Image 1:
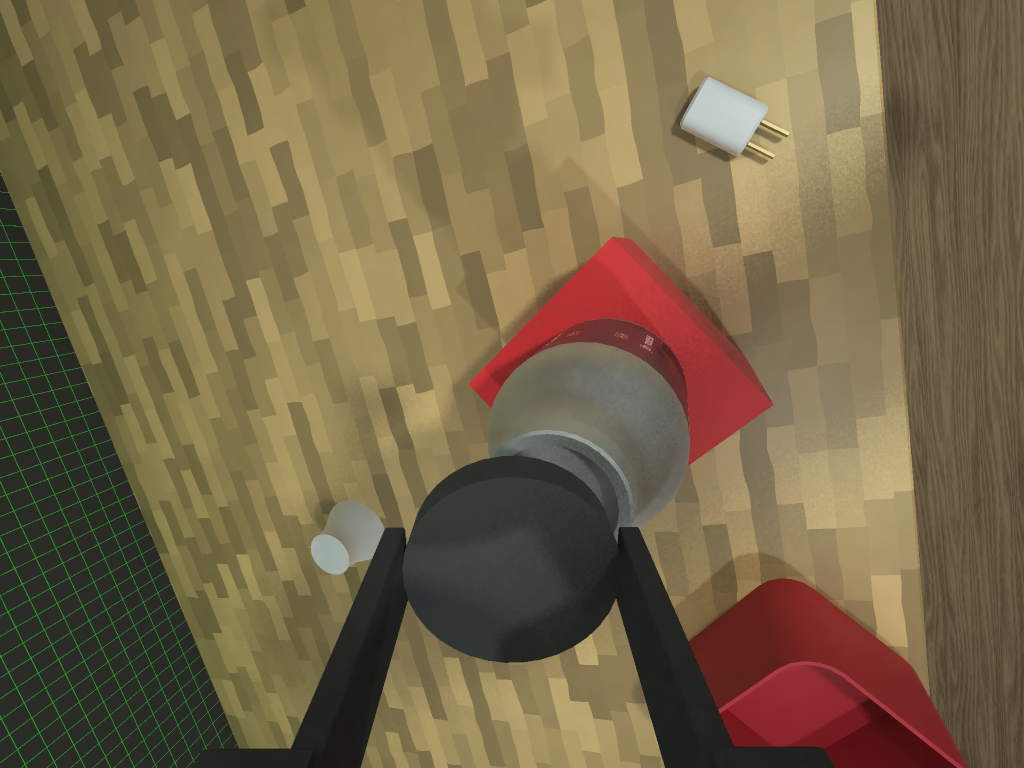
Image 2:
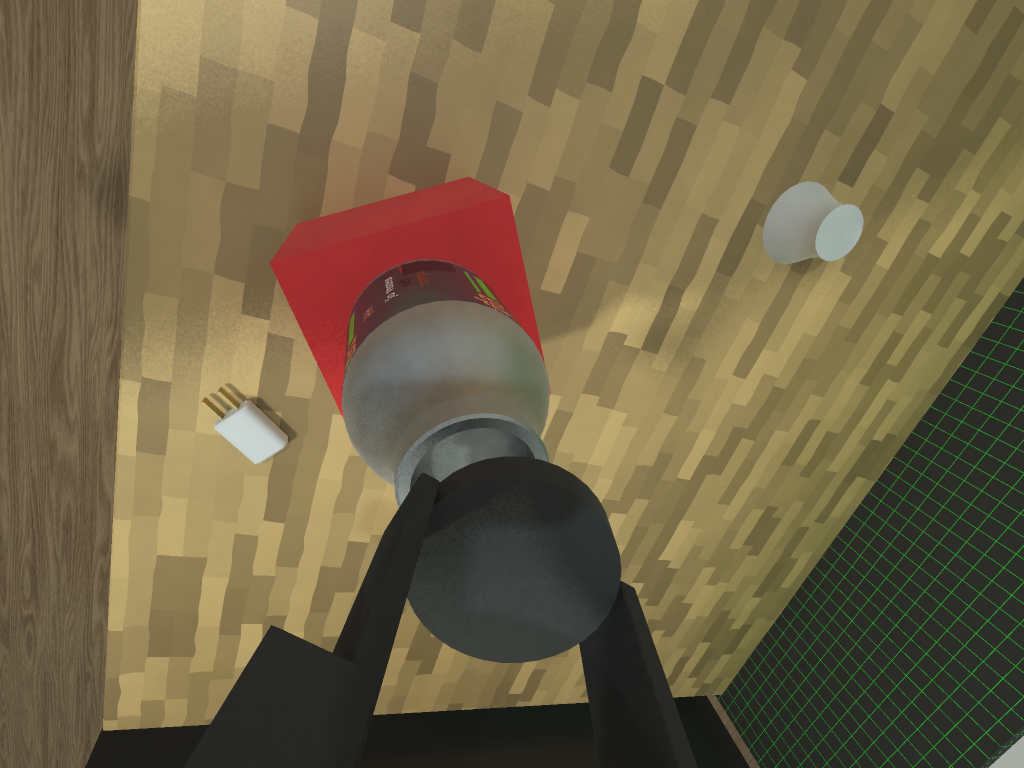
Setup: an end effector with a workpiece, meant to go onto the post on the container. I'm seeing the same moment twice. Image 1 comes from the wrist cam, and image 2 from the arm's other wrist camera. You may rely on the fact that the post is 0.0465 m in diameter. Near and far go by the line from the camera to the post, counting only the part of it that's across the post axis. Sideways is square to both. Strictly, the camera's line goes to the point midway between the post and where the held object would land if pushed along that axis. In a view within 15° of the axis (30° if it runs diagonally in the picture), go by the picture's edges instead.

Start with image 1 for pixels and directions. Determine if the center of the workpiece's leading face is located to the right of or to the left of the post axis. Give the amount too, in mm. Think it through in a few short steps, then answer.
Leading end at (511, 546), post at (554, 504)
Gap along the axis ≈ 24.1 mm
Pushed straight on, it lands at (536, 502)
Its miss has a component of 16.7 px to the left
Scale that way ≈ 3.38 px/mm
Offset = 16.7 / 3.38 = 4.9 mm
=> Left, 4.9 mm
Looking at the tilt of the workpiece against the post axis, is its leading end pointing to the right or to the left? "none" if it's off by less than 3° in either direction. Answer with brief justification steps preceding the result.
Leading end at (511, 546)
10 mm back along its center line: (512, 572)
If it were straight, that would be at (499, 570)
The difference has a component of 12.4 px to the right
At about 4.26 px/mm, that's 12.4 / 4.26 = 2.9 mm
Its rear end leans asin(2.9 / 10) = 17° that way, so its leading end points to the left
=> Left
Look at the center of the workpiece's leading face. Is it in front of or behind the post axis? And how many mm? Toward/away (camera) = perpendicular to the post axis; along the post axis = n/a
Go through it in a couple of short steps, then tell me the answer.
Image 1: leading end at (511, 546), post at (554, 504)
Image 2: leading end at (511, 547), post at (475, 483)
Let g be the gap along the axis, d the offset away from image 1's camera, and s the offset to the right in image 1
s ≈ -4.9 mm
In image 1 it looks 14.4 mm out along the axis: 0.53 g + 0.85 d + 0.03 s = 14.4
In image 2 it looks 18.2 mm out along the axis: 0.64 g - 0.29 d - 0.72 s = 18.2
Solving: g = 23.9 mm, d = 2.2 mm
=> Behind, 2.2 mm
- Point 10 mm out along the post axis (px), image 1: (545, 521)
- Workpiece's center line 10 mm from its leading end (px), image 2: (511, 572)
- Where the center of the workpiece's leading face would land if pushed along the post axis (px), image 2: (491, 488)
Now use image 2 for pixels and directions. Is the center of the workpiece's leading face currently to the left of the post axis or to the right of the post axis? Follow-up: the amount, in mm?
Right, 3.8 mm
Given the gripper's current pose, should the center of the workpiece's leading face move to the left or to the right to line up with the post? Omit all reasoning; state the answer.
Left
